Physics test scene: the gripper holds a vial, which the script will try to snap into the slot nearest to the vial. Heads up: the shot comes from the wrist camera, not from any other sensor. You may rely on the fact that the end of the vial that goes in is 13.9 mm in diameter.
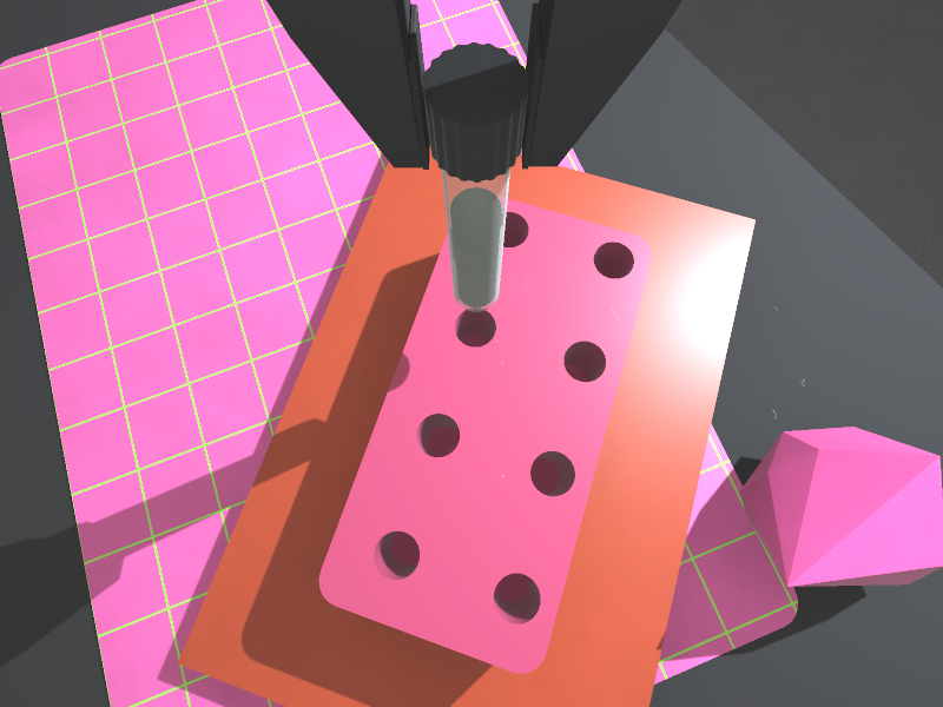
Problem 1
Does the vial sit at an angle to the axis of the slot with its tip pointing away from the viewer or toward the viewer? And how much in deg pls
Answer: Toward, 4°

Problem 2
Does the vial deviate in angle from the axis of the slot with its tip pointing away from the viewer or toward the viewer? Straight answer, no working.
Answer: Toward

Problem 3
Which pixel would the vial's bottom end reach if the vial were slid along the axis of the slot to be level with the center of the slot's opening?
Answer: [477, 325]

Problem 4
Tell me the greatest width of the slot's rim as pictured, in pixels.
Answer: 41 px

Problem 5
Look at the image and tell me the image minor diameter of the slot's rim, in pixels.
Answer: 39 px

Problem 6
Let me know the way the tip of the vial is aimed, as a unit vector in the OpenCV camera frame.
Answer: [0.01, 0.31, 0.95]

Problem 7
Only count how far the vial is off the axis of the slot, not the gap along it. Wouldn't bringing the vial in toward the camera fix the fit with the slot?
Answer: Yes

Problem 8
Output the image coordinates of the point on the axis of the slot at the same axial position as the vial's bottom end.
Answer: [474, 294]

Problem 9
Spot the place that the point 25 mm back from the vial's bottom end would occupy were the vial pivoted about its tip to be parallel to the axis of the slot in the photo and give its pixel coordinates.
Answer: [475, 257]

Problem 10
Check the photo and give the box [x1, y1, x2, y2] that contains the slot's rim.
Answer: [454, 307, 496, 347]

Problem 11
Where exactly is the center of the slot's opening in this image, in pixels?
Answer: [475, 327]

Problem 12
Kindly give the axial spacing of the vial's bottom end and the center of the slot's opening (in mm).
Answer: 33.6 mm

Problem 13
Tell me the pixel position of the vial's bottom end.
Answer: [476, 292]

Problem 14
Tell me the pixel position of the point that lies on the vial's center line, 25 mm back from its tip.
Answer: [476, 252]
